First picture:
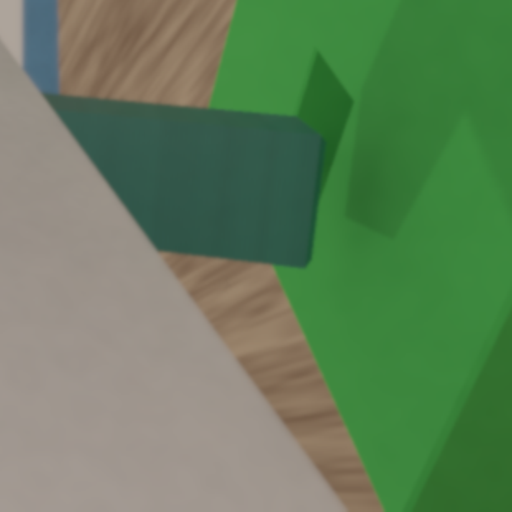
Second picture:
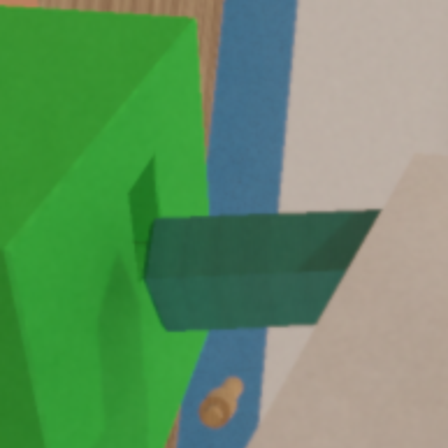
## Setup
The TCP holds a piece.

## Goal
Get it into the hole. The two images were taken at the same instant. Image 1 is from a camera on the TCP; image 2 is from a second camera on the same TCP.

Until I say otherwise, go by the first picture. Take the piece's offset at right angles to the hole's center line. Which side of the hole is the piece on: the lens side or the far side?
the lens side
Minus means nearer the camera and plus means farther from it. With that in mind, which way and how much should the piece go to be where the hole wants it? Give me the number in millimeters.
+8.4 mm
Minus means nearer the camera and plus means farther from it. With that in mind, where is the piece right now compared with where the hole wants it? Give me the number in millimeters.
-8.4 mm
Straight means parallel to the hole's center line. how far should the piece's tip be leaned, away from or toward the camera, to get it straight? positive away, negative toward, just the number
+8°
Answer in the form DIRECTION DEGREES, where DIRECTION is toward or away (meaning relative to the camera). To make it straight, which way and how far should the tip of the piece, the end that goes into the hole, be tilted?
away 8
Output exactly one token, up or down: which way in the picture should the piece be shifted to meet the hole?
up
